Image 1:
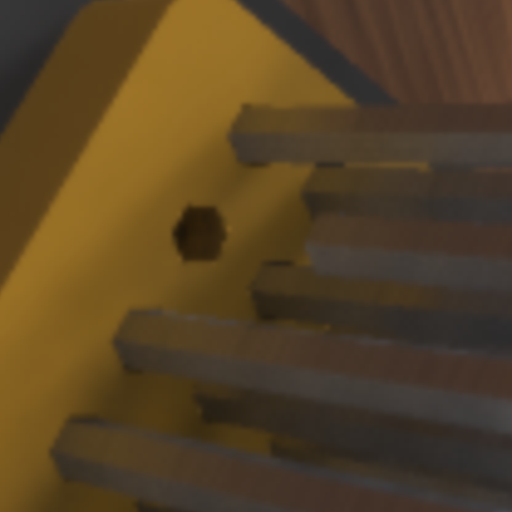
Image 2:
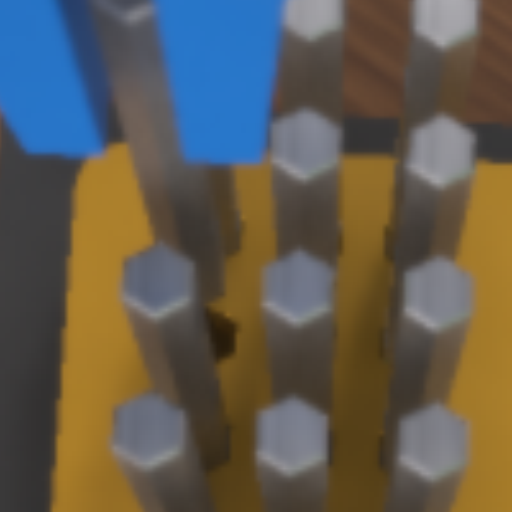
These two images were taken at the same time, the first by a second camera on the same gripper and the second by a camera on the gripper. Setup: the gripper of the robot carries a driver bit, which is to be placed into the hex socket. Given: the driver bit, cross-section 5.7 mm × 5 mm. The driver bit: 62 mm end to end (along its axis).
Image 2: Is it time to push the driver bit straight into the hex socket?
Yes. It's lined up and straight, so guide it straight in.
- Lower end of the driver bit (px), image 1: [329, 244]
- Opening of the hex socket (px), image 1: [201, 235]
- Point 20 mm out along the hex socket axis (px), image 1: [334, 244]
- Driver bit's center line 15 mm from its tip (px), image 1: [445, 253]
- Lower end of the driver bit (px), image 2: [197, 280]
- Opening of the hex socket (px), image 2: [209, 336]
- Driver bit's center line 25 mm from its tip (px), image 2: [177, 186]
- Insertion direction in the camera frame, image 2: [-0.10, 0.21, 0.97]
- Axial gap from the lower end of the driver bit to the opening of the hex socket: 19.2 mm
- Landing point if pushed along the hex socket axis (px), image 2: [210, 337]
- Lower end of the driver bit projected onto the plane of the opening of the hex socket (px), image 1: [201, 235]
